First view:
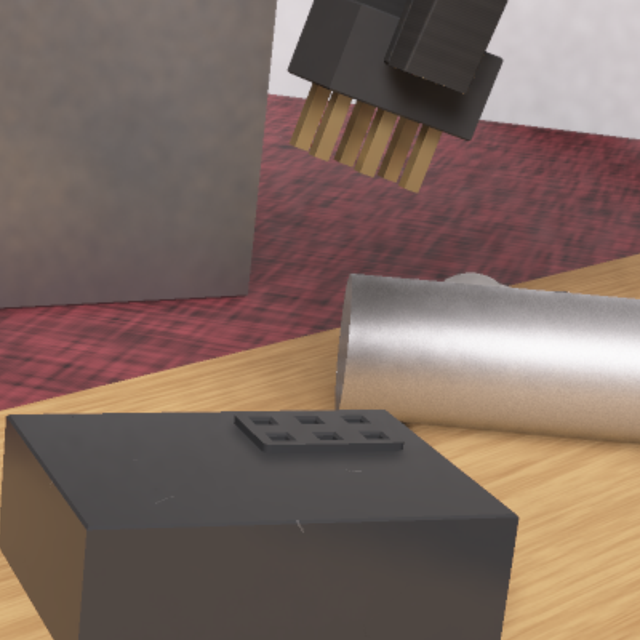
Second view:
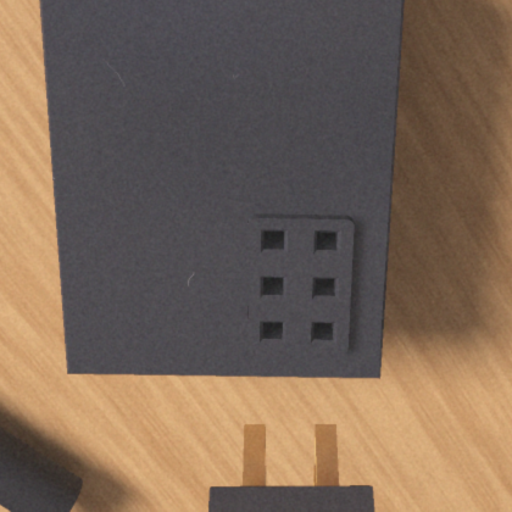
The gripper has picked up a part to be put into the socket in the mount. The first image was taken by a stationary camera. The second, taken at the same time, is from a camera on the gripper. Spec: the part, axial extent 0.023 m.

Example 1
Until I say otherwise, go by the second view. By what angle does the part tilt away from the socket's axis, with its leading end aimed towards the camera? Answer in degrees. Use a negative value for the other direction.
17

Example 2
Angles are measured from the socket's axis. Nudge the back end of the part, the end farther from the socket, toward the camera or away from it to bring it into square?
Toward the camera

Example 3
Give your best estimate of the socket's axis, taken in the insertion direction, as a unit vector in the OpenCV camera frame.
[0.00, -0.41, 0.91]

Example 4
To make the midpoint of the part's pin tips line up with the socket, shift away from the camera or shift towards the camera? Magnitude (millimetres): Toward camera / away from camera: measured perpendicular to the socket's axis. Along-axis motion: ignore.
Towards, 0.1 mm

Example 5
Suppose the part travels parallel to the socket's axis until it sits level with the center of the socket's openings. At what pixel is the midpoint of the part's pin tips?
(289, 288)

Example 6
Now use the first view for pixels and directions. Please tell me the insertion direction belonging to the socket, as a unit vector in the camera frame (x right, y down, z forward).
[-0.07, 0.94, 0.33]

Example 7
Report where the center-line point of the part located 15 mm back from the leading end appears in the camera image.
(390, 74)

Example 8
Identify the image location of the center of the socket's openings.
(318, 427)

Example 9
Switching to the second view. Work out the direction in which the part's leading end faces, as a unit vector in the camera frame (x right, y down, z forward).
[-0.01, -0.65, 0.76]

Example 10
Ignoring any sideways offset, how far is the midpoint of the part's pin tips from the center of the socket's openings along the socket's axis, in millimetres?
42.4 mm

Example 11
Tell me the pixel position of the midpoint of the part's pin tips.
(289, 471)

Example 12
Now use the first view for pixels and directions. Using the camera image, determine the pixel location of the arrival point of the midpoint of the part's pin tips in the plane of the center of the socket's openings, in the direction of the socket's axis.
(322, 431)

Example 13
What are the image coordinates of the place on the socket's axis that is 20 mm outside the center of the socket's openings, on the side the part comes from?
(332, 307)

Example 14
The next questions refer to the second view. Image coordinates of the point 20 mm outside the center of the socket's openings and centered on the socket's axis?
(301, 362)

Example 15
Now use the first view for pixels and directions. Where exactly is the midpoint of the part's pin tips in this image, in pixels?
(353, 168)

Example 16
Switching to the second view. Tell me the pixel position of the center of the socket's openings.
(299, 288)
